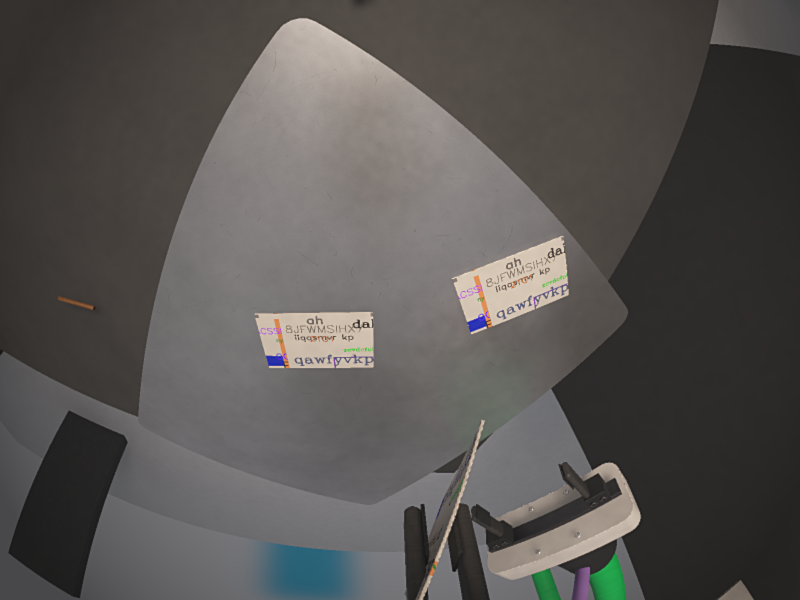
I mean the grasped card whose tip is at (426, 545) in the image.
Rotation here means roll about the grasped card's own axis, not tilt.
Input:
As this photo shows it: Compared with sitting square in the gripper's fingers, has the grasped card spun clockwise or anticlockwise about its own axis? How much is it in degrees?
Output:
clockwise, 23 degrees
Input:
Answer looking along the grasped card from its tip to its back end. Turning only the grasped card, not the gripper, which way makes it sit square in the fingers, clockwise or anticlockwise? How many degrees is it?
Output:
clockwise, 23 degrees
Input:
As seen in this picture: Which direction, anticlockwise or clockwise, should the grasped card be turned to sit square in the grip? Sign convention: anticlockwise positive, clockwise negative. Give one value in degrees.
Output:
23
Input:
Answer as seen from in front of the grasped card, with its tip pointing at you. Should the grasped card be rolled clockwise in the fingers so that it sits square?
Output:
yes
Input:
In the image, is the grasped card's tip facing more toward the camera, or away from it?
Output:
away
